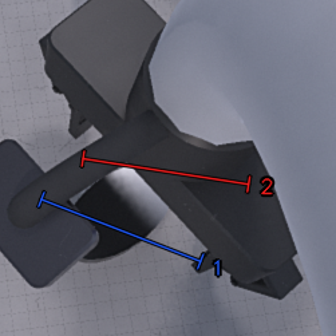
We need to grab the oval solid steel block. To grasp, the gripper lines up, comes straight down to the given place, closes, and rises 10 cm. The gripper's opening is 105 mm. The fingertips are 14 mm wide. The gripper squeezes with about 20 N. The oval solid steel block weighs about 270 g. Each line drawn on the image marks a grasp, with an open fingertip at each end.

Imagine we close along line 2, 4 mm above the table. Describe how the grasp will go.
A finger catches its edge, and pushes it aside.
